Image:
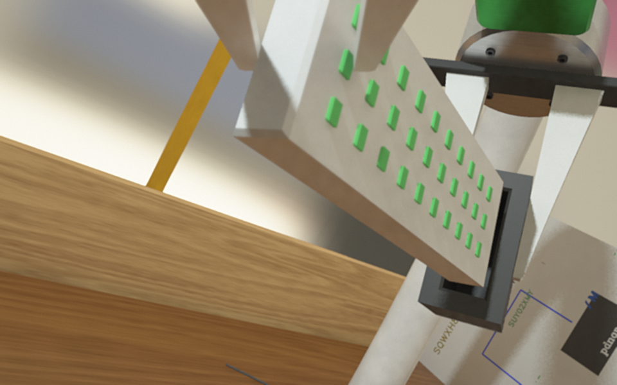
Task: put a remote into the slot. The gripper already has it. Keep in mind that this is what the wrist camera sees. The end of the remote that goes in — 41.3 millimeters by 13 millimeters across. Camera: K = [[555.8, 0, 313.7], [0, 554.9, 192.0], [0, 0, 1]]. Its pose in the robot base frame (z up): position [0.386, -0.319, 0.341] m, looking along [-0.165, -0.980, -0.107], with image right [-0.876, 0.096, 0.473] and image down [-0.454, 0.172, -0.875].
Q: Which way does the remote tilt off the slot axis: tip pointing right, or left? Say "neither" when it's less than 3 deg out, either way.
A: right
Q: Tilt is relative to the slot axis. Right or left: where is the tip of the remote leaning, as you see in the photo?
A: right
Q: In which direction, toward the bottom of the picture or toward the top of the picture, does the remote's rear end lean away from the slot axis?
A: up
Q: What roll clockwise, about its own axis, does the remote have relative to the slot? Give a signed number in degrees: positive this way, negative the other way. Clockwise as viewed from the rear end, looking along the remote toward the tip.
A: -2
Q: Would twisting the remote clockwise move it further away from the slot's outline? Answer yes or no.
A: No
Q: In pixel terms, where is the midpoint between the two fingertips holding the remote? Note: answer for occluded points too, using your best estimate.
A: (307, 63)
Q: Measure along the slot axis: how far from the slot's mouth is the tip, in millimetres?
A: Hard to tell when looking along the axis: probably 2 to 26 mm. A side view would help.
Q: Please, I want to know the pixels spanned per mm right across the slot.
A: 2.6
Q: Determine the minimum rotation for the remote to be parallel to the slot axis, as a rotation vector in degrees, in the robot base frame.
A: [1, -4, 12]
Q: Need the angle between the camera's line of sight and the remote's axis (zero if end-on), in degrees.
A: 21 deg
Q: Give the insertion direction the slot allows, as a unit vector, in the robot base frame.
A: [-0.55, -0.81, -0.20]
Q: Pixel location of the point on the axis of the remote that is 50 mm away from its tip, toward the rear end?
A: (435, 188)
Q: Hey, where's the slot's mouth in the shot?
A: (475, 238)
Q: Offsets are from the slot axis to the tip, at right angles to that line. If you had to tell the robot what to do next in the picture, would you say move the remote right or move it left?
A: I'd say move it left.
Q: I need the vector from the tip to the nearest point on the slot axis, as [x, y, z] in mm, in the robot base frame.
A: [0.9, -0.5, -0.6]
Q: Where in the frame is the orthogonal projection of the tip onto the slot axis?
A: (474, 232)
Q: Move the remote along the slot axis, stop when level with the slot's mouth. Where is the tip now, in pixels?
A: (478, 238)
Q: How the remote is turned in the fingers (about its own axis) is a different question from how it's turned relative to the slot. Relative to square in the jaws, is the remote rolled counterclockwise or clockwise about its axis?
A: clockwise
